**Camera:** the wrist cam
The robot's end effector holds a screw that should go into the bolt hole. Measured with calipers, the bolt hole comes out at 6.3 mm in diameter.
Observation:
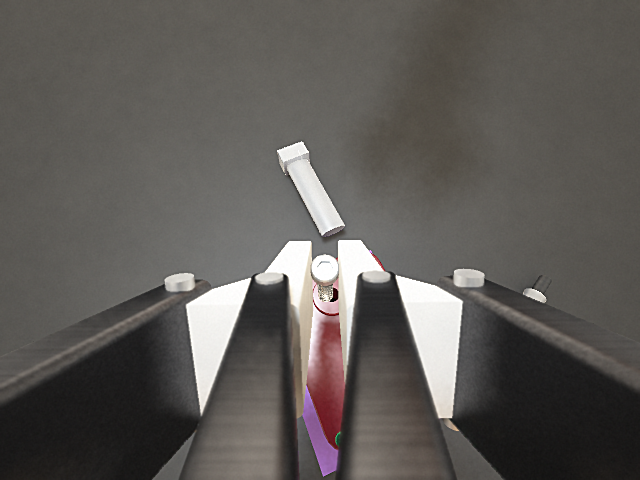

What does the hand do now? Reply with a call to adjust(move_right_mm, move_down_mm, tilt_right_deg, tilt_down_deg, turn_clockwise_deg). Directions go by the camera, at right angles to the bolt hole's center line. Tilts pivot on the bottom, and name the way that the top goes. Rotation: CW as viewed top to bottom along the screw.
adjust(2.6, -6.9, 0, 0, 0)

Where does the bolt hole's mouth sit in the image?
(331, 294)

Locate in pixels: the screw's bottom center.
(325, 295)

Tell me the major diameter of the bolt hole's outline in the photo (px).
15

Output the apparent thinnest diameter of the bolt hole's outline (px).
14

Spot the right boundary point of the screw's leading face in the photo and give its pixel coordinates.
(332, 295)

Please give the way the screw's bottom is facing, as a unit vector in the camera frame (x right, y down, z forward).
[0.02, 0.42, 0.91]

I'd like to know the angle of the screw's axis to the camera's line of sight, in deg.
15

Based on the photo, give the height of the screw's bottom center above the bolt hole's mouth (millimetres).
24.3

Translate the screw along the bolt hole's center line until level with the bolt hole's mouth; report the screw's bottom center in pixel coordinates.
(325, 311)

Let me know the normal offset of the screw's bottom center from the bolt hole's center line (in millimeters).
7.4
